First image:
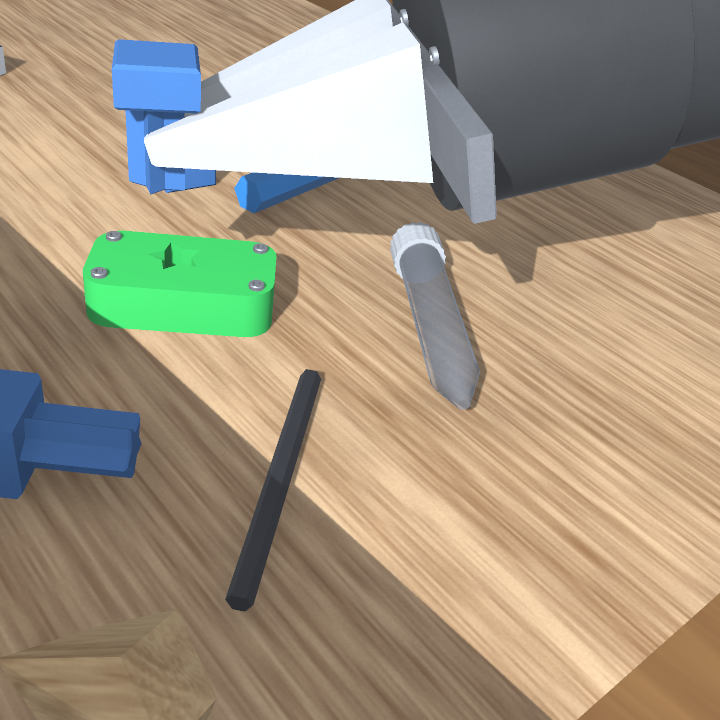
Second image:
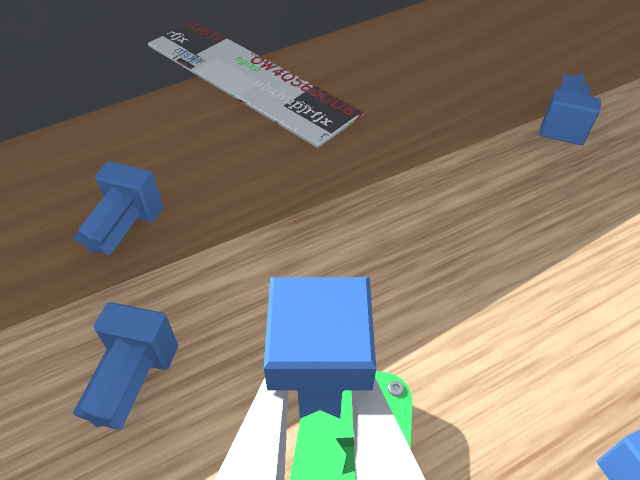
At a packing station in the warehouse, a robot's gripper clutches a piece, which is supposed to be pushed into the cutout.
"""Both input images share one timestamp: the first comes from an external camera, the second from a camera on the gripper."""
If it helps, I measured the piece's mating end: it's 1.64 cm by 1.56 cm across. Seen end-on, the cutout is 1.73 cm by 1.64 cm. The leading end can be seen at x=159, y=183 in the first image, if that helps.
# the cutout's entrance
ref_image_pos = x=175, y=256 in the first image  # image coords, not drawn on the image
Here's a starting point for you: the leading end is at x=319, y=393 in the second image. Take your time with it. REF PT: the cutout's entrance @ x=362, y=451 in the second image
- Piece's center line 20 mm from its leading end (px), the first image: x=158, y=116
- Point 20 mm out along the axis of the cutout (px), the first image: x=175, y=200
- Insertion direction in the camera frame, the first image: [-0.12, 0.79, 0.60]
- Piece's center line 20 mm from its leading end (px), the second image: x=319, y=356
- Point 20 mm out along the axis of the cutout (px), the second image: x=367, y=426
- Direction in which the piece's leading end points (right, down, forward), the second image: [0.00, 0.64, 0.77]
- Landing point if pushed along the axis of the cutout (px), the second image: x=319, y=437
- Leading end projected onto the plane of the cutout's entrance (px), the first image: x=162, y=277
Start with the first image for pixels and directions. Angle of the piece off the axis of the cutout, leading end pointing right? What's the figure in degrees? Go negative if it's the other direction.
0
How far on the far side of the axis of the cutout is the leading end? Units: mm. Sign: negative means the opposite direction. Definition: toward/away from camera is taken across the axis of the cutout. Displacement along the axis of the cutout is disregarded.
-12.8
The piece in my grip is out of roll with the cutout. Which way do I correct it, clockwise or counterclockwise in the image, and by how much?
Clockwise, by 9°.
